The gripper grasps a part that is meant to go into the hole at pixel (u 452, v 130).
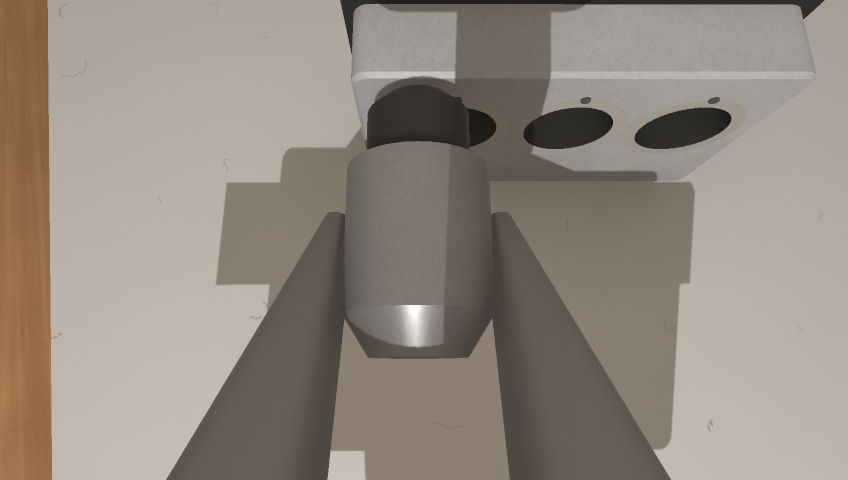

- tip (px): [418, 104]
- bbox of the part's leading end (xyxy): [383, 84, 452, 122]
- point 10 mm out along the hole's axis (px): [453, 171]
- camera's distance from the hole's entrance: 11.2 cm
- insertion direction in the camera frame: [0.00, -0.97, 0.25]
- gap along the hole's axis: 4 mm
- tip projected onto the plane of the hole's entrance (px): [418, 87]
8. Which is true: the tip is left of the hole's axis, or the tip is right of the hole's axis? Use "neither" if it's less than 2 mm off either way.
left
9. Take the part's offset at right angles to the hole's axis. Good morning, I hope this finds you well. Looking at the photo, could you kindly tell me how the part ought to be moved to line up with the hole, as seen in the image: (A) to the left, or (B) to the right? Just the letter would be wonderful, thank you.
B
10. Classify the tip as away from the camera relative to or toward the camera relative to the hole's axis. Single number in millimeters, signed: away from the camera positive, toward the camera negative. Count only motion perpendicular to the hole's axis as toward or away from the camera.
-17
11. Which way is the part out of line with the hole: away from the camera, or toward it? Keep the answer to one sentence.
It is out of line toward the camera.
